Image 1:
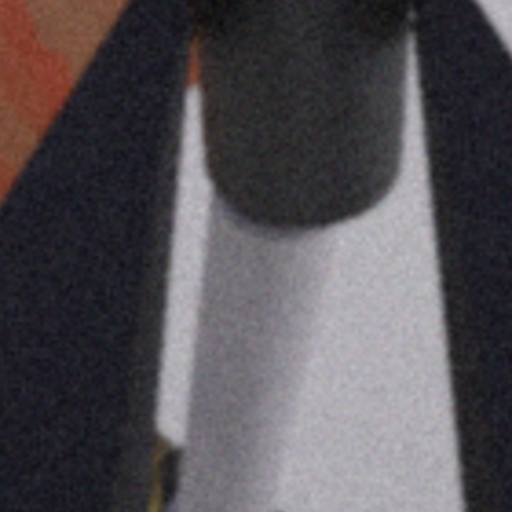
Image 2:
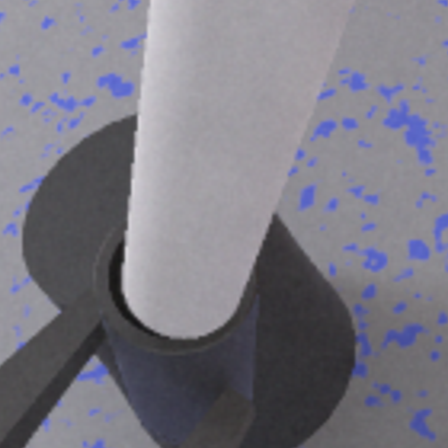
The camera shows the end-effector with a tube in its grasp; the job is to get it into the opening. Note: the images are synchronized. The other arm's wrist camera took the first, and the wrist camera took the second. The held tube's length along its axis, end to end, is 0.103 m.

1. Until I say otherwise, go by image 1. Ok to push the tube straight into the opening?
Not yet. Tilt the tube's back end 6° right and 4° toward the camera, pivoting on its tip. Shift the tube 2.2 mm right and 1.2 mm away from the camera. Then slide it straight in.

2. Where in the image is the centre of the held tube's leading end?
[281, 180]

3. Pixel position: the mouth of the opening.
[302, 155]

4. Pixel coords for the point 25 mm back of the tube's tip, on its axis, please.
[260, 302]

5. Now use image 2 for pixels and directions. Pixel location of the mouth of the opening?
[175, 275]

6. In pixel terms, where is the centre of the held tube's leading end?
[181, 284]

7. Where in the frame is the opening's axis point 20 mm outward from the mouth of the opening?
[165, 204]

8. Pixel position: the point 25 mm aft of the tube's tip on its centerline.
[202, 195]

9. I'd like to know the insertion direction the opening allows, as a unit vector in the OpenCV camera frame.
[0.00, 0.48, 0.88]

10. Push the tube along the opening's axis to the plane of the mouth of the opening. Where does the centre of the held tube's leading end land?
[182, 292]

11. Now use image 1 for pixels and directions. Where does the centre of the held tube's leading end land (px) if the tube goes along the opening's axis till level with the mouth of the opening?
[281, 164]

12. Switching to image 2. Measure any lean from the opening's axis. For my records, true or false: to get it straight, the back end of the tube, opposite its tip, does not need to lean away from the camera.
False

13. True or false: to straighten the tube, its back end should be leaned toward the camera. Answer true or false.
false
